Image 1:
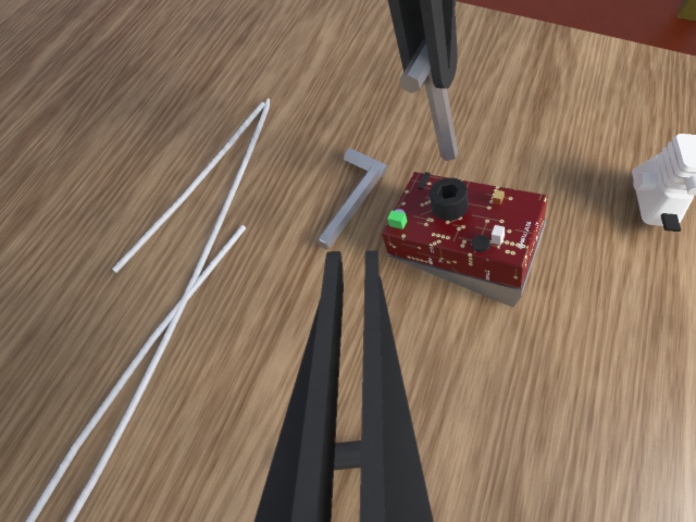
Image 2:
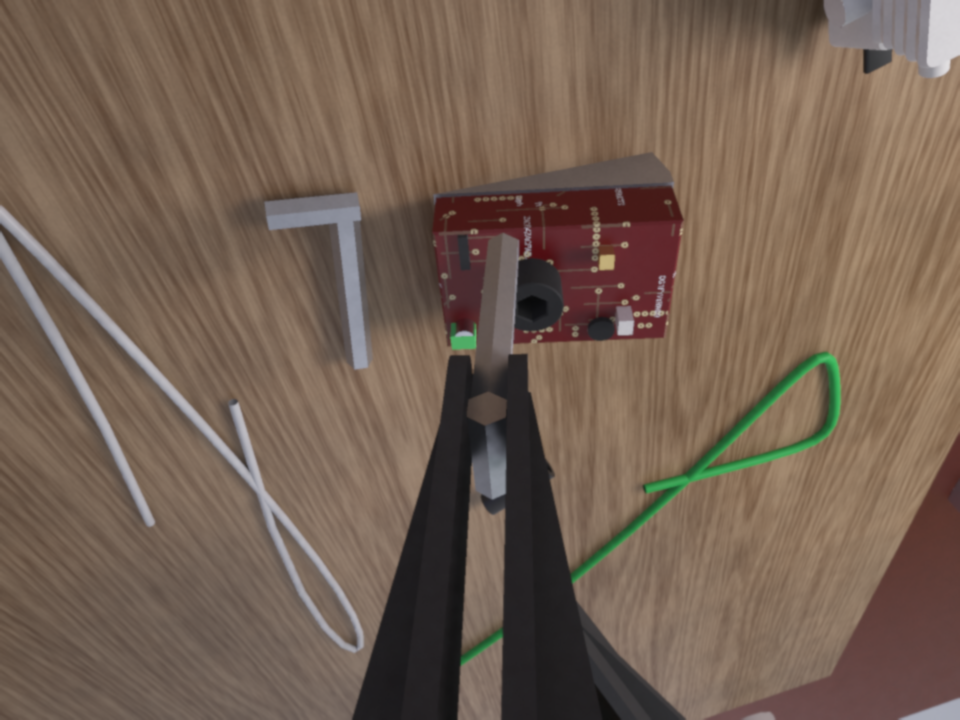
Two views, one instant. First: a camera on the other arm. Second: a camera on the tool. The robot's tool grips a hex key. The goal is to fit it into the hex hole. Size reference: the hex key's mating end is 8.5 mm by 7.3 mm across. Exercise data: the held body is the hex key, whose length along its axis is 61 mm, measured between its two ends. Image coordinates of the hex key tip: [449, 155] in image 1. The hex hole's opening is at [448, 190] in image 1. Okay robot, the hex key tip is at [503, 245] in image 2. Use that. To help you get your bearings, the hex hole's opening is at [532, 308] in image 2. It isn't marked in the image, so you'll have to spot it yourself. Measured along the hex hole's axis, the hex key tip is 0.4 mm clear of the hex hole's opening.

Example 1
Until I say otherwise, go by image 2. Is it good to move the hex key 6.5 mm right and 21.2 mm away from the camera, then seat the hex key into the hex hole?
No. Swing the hex key's back end 3.8° right, pivoting on its tip. Then make that move, and slide it straight in.
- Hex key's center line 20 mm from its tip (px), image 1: [443, 123]
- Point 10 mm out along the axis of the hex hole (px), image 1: [446, 175]
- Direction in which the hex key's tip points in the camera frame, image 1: [0.31, 0.56, 0.77]
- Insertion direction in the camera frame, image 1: [0.24, 0.56, 0.79]
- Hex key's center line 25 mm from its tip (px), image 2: [497, 312]
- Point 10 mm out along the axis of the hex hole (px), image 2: [533, 333]
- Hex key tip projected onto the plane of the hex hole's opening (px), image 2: [503, 244]
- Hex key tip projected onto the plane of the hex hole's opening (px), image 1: [449, 156]
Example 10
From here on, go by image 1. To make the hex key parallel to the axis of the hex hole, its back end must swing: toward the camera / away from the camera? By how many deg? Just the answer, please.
0.6° toward
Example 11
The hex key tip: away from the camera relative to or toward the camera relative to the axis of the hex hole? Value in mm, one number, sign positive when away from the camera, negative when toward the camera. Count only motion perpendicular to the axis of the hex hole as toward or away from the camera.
22.1
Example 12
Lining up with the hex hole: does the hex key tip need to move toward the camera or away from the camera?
Toward
